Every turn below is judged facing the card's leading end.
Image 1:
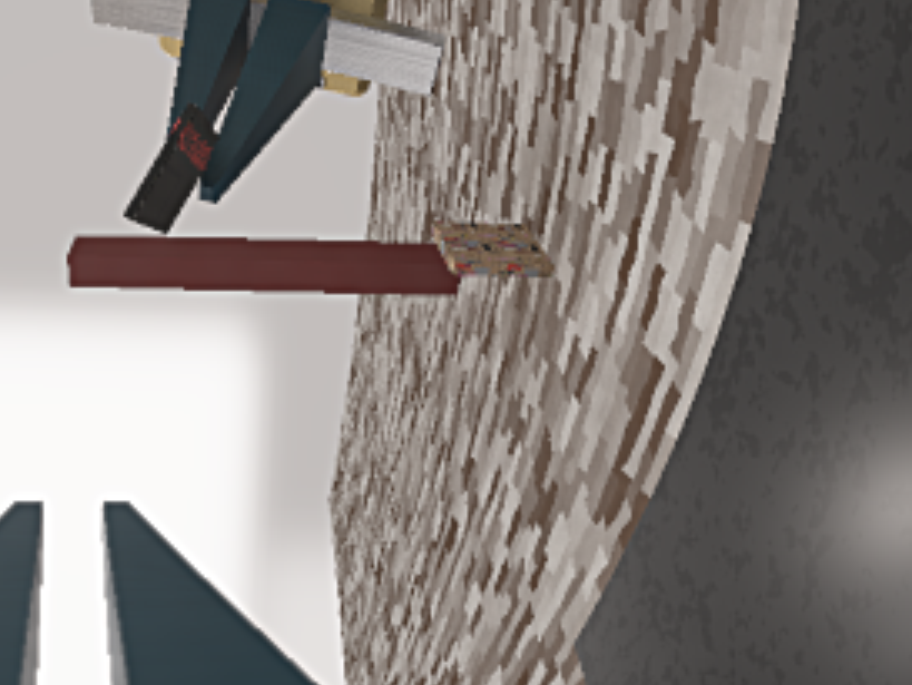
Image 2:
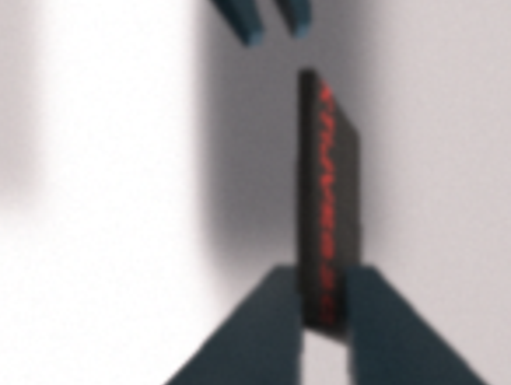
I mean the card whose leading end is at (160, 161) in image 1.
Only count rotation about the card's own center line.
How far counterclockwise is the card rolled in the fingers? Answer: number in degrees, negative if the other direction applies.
-15.9

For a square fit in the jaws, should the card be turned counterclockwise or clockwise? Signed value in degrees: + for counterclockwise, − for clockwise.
+15.9

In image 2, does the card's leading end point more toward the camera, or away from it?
away
